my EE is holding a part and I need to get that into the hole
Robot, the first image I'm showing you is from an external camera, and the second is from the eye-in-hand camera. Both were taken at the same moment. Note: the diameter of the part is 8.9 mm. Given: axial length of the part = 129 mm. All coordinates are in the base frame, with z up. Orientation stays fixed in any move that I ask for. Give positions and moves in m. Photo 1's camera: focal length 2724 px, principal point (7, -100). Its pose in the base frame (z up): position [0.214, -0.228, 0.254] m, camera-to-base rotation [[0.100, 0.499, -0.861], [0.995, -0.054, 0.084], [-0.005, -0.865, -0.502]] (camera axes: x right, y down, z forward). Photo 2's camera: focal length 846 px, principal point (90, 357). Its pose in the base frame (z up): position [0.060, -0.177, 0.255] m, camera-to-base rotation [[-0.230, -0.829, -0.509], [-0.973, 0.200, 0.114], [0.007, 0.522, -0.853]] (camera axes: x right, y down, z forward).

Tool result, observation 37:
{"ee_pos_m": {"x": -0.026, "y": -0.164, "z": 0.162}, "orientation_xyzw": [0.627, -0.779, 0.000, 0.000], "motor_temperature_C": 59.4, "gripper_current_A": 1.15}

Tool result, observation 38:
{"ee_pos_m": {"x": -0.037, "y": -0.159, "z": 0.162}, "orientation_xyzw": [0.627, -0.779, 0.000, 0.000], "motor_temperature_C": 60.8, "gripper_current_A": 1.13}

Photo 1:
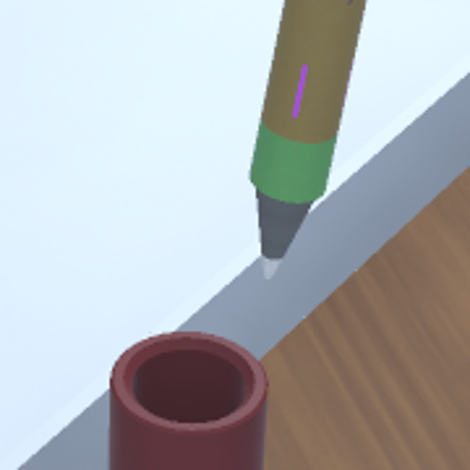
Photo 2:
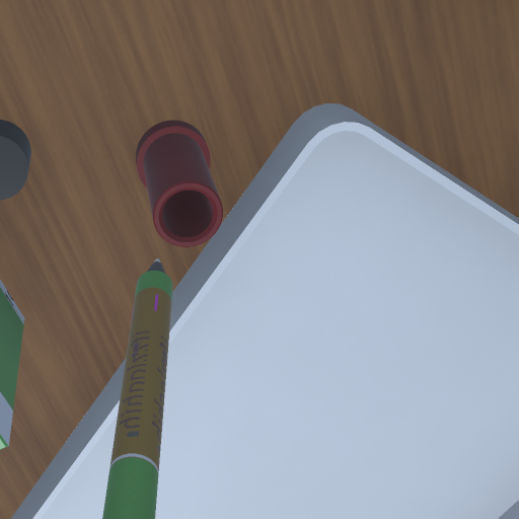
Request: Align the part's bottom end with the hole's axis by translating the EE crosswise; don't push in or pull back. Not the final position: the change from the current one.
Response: {"x": 0.006, "y": -0.010, "z": 0.000}
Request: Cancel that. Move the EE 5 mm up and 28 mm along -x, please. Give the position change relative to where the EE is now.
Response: {"x": -0.028, "y": 0.000, "z": 0.005}
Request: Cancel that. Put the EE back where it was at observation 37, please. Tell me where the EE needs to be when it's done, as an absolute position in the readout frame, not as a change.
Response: {"x": -0.026, "y": -0.164, "z": 0.162}
